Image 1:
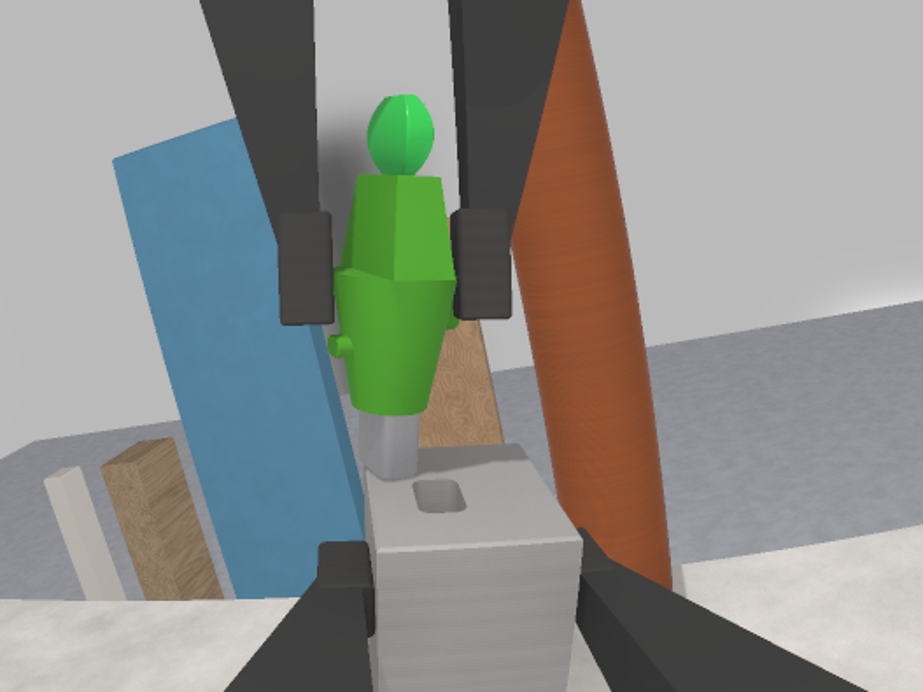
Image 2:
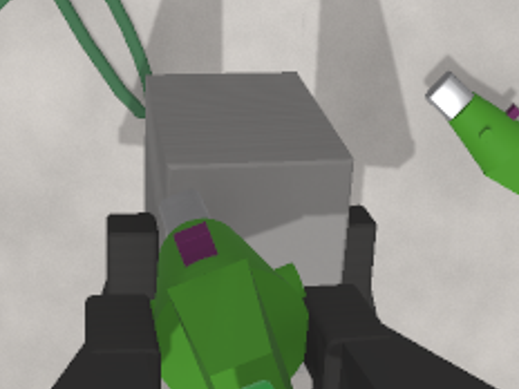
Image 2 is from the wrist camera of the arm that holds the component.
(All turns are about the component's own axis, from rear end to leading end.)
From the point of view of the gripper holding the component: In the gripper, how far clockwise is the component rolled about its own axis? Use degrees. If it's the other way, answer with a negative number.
-20
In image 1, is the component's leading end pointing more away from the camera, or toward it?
away
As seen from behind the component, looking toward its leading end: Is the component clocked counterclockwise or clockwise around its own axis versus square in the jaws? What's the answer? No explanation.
counterclockwise
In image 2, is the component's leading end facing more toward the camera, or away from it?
away
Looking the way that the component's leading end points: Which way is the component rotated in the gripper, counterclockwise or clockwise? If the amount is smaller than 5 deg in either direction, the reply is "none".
counterclockwise
